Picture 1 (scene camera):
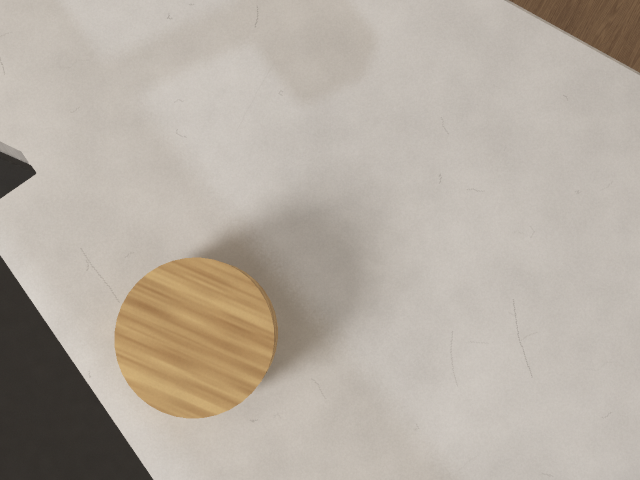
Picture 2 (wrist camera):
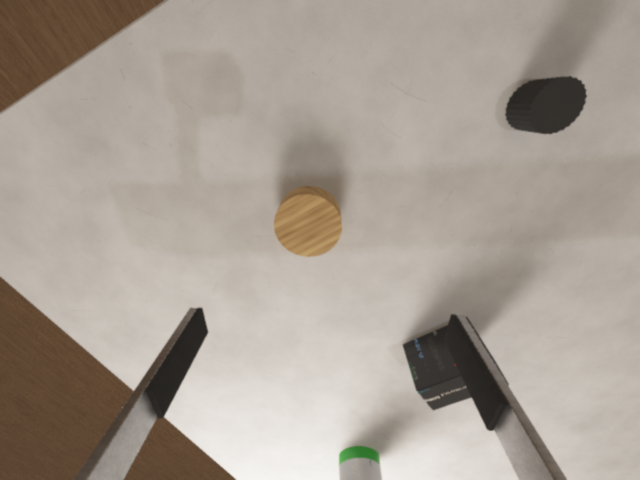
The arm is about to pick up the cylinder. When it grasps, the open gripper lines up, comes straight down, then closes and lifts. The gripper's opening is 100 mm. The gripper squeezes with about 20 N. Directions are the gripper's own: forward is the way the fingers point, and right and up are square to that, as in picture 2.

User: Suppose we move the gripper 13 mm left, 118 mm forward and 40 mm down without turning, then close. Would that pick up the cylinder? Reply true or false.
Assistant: false

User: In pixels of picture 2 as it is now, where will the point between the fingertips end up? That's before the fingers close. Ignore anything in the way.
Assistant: (311, 258)

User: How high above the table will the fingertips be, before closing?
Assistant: 15 mm

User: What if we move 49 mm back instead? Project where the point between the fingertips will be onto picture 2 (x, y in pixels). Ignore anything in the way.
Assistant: (322, 462)

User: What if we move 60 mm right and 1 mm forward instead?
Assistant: (469, 324)

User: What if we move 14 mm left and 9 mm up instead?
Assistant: (290, 304)

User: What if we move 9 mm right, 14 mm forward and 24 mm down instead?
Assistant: (342, 338)
